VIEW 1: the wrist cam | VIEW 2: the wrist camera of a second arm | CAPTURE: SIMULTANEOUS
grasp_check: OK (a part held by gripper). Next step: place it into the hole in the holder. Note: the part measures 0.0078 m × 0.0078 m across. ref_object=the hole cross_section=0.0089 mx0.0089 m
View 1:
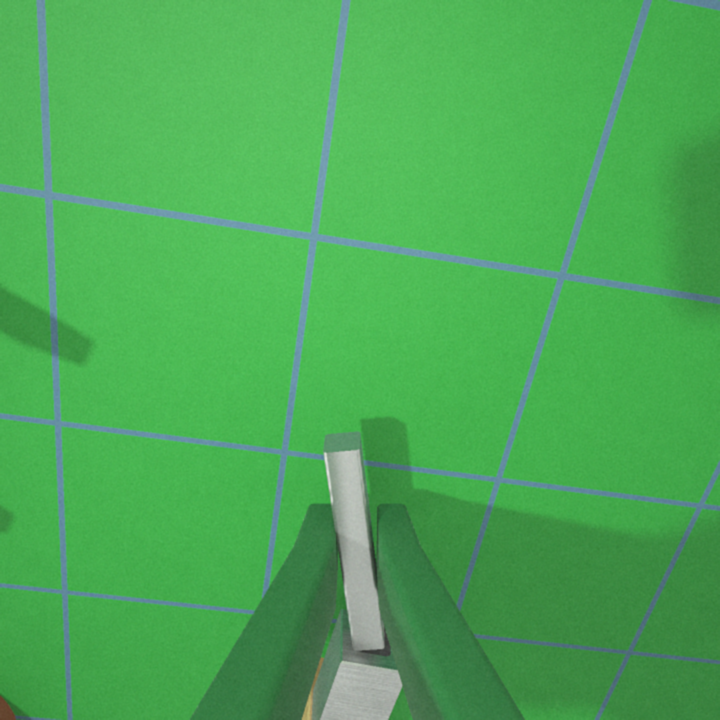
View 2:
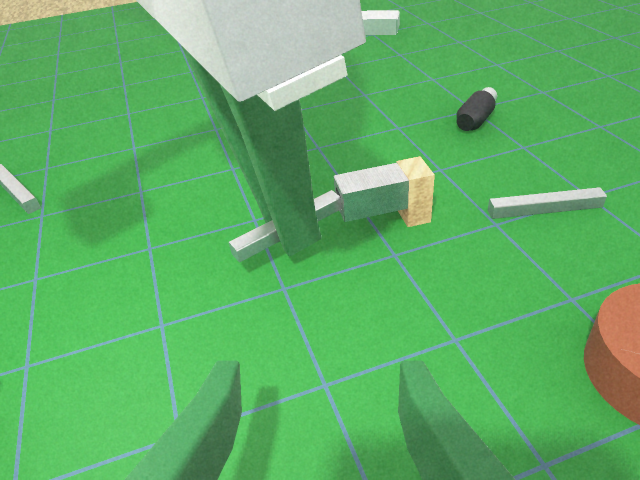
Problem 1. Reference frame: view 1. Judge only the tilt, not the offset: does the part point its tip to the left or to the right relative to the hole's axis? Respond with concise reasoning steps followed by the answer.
Tip at [368, 636]
50 mm back along its center line: [345, 466]
If it were straight, that would be at [429, 475]
The difference has a component of 80.9 px to the left
At about 4.63 px/mm, that's 80.9 / 4.63 = 17.5 mm
Its back end leans asin(17.5 / 50) = 20° that way, so its tip points to the right
=> right
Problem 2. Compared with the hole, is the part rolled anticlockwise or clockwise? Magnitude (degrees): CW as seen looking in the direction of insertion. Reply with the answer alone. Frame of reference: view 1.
2° clockwise
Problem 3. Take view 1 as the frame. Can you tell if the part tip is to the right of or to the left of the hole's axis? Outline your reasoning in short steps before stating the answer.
Tip at [368, 636], hole at [373, 639]
Gap along the axis ≈ 1.6 mm
Pushed straight in, it lands at [367, 641]
Its miss has a component of 4.9 px to the left
Scale that way ≈ 4.07 px/mm
Offset = 4.9 / 4.07 = 1.2 mm
=> left
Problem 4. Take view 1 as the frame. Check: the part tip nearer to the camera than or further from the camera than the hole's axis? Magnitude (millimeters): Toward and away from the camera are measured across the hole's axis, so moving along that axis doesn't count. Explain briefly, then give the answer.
View 1: tip at [368, 636], hole at [373, 639]
View 2: tip at [336, 199], hole at [338, 198]
Let g be the gap along the axis, d the offset away from view 1's camera, and s the offset to the right in view 1
s ≈ -1.2 mm
In view 1 it looks 0.1 mm out along the axis: 0.69 g + 0.72 d = 0.1
In view 2 it looks 1.2 mm out along the axis: 0.98 g + 0.15 d + 0.11 s = 1.2
Solving: g = 1.6 mm, d = -1.4 mm
=> 1.4 mm nearer
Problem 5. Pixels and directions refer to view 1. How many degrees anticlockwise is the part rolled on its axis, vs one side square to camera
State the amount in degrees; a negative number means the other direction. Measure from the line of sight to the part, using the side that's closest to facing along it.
-6
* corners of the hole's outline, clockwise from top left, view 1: [355, 622], [388, 628], [391, 657], [356, 651]
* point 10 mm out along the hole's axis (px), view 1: [383, 610]
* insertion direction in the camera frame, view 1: [-0.26, 0.88, 0.41]
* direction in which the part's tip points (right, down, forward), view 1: [0.11, 0.91, 0.39]
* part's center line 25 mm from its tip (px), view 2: [293, 222]
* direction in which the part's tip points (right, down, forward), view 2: [0.81, -0.44, 0.38]
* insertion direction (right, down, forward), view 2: [0.97, -0.21, 0.14]
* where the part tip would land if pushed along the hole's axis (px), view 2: [339, 199]
